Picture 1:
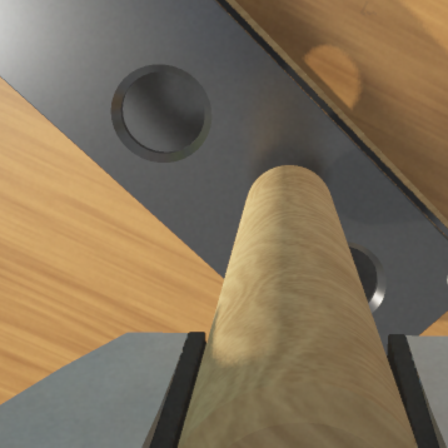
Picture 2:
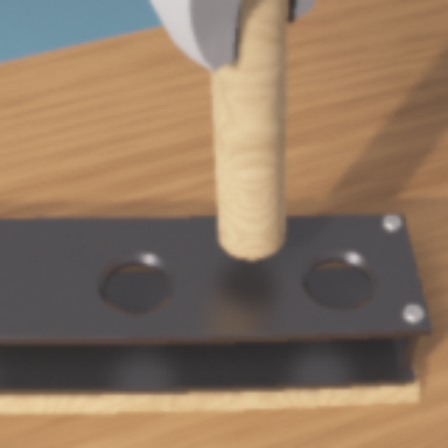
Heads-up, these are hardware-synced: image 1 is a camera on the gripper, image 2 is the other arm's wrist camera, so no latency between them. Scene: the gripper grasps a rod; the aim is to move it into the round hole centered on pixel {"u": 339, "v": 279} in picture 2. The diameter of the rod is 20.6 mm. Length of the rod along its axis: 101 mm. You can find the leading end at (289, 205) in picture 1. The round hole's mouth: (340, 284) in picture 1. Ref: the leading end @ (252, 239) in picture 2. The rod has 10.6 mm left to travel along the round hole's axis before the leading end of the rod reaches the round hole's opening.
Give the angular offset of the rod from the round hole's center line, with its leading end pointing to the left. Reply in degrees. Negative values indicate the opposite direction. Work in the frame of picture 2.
-4.6

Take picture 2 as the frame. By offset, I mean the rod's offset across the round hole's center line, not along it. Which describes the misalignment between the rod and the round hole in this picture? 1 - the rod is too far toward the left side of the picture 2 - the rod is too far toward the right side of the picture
1

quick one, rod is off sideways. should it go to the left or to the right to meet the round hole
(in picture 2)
to the right

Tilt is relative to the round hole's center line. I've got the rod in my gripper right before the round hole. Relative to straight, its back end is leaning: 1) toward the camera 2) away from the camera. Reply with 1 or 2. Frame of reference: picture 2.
2
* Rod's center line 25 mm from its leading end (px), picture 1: (290, 235)
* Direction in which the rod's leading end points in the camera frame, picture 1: [-0.04, -0.14, 0.99]
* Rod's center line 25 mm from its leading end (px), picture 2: (250, 179)
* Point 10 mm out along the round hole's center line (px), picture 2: (343, 259)
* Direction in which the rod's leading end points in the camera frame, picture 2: [-0.03, 0.75, 0.66]
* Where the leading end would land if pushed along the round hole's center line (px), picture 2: (250, 261)
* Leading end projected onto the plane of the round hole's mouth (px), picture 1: (288, 192)
